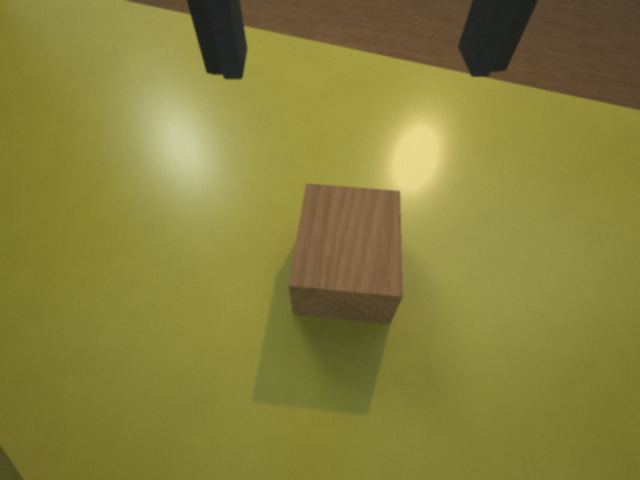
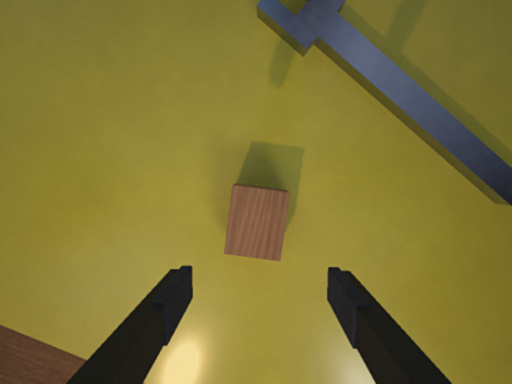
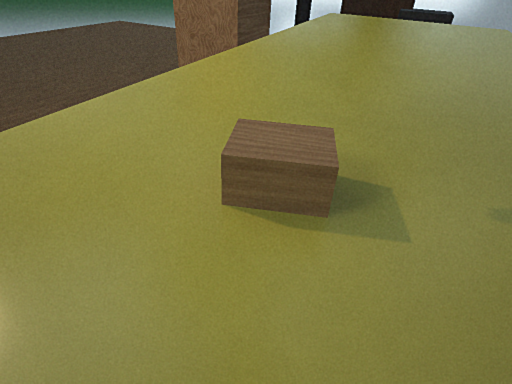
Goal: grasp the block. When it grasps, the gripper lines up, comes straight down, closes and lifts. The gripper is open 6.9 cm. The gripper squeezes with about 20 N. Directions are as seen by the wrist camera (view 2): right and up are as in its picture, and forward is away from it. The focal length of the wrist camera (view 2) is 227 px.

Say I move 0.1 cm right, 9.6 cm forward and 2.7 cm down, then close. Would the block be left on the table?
Yes

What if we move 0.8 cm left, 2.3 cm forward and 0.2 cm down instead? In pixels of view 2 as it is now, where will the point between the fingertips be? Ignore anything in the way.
[245, 270]

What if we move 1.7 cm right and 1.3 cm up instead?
[292, 257]

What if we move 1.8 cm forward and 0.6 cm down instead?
[259, 281]

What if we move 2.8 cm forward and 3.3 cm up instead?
[258, 212]

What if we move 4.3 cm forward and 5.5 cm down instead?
[258, 335]

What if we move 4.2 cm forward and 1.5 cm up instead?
[258, 237]

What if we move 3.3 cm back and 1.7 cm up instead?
[261, 271]
